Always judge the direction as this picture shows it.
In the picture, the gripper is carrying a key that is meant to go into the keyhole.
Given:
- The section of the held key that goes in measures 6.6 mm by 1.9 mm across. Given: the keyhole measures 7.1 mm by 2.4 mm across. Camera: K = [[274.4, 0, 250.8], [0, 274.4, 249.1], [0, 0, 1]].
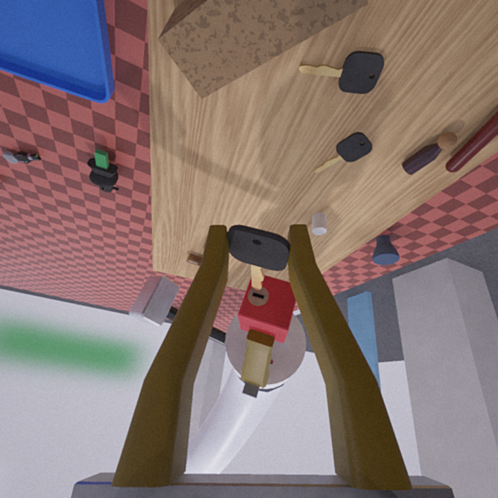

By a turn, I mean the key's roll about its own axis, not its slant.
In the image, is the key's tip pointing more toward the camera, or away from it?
Away
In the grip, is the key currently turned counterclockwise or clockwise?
Clockwise
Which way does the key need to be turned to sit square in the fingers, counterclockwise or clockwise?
Counterclockwise
